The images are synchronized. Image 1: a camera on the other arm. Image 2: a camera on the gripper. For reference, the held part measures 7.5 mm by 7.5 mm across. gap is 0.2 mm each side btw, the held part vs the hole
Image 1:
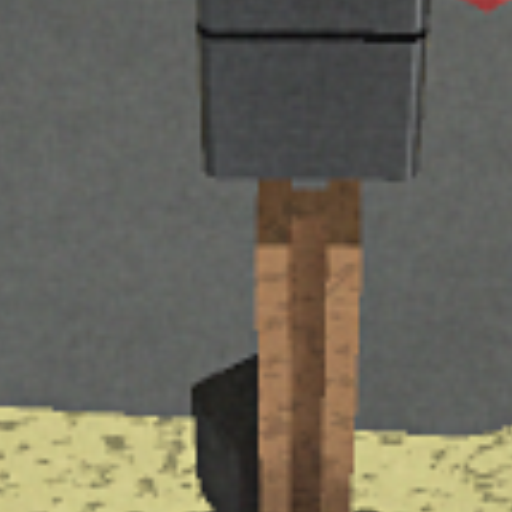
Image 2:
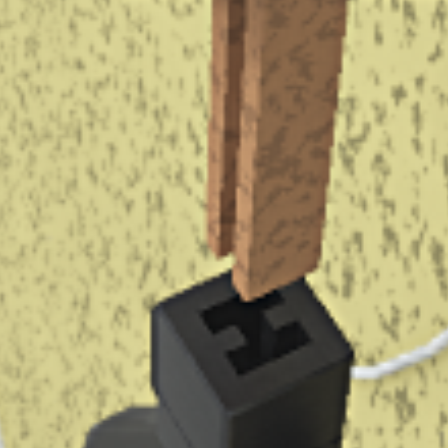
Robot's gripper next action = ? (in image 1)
It's lined up and straight, so guide it straight in.
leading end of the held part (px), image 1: (309, 203)
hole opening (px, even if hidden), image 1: (311, 100)
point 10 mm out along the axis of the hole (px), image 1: (310, 190)
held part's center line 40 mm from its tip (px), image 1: (306, 489)
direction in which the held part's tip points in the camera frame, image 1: [0.00, -0.67, -0.74]
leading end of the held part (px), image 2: (261, 254)
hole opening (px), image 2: (255, 327)
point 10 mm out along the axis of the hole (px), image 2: (259, 265)
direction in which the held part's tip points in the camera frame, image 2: [-0.04, 0.68, 0.73]
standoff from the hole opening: 11.7 mm
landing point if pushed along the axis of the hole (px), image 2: (256, 327)
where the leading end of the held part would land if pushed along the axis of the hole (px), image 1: (310, 98)
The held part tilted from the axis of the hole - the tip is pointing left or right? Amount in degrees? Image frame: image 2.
0°
